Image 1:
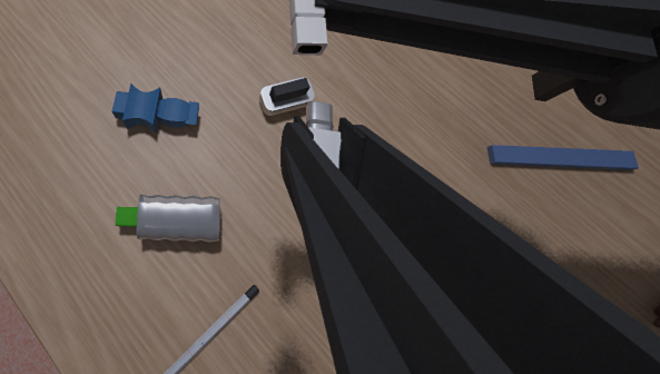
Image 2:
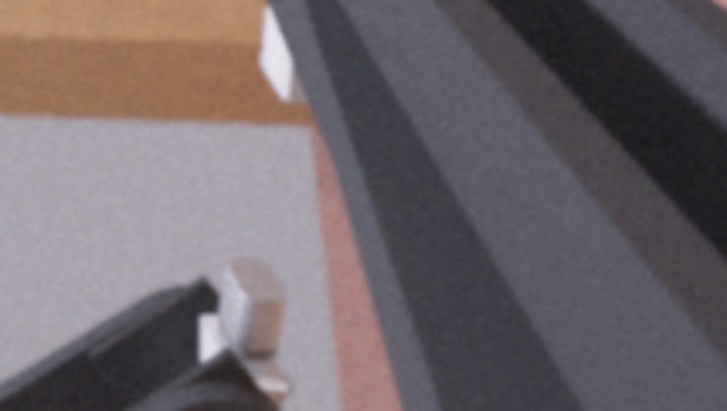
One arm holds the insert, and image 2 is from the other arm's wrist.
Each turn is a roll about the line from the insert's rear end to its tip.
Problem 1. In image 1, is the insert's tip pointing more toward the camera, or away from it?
away
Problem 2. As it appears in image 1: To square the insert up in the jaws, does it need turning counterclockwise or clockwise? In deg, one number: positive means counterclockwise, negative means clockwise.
+6
